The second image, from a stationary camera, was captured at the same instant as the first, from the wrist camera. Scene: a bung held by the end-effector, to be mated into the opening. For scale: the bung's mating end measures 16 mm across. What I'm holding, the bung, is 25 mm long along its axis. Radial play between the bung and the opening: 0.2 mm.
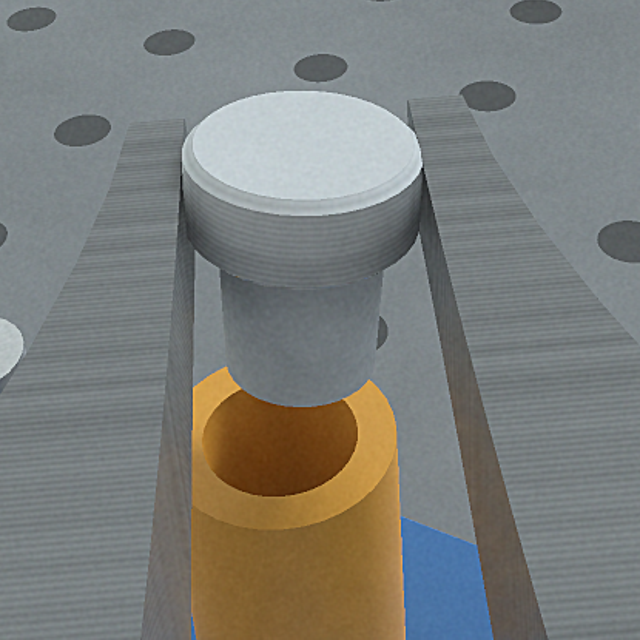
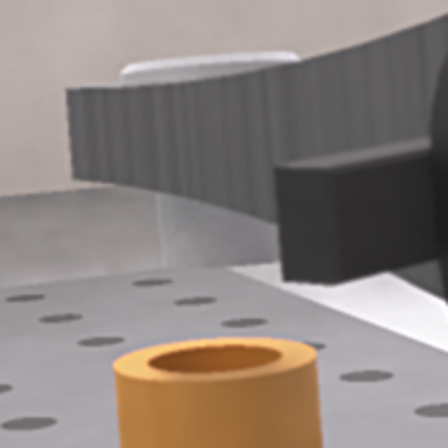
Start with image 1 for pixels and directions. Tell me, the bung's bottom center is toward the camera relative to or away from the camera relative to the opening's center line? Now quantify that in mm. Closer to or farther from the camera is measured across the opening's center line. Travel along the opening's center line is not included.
0 mm
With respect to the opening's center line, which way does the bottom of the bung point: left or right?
left
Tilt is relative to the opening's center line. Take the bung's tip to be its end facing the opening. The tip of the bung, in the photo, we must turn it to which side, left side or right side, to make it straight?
right
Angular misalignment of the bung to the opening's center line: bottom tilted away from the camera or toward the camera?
toward
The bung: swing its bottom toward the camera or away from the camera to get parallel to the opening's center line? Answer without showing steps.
away
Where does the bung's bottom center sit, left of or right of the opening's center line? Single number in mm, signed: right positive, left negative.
3
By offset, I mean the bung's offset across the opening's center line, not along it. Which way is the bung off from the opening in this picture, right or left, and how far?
Right, 3 mm
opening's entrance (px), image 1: (279, 434)
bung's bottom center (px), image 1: (300, 357)
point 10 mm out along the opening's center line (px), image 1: (272, 365)
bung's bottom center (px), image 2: (225, 264)
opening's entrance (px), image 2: (214, 358)
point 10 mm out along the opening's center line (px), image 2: (208, 276)
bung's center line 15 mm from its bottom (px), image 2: (216, 141)
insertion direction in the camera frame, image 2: [0.08, 1.00, 0.03]
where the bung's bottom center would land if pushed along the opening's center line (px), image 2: (232, 354)
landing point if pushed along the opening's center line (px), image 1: (307, 433)
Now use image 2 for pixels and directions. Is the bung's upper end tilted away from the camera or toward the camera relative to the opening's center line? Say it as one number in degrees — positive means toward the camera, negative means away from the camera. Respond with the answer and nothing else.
-7
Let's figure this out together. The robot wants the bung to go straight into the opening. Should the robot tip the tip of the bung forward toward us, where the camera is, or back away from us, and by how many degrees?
Back away from us, 7 degrees.
